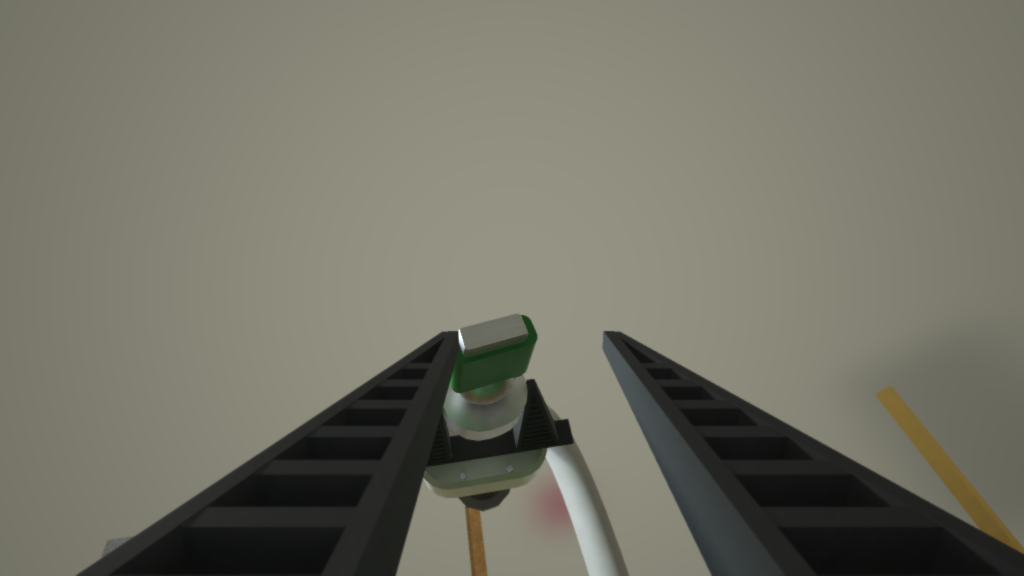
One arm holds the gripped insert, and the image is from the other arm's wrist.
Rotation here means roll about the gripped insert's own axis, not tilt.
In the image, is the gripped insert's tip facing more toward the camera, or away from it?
toward
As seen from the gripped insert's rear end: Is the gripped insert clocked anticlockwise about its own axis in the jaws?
no
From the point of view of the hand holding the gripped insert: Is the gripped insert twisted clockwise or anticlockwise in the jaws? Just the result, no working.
clockwise
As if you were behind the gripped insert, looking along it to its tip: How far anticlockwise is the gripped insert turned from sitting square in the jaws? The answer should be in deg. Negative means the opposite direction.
-10.9
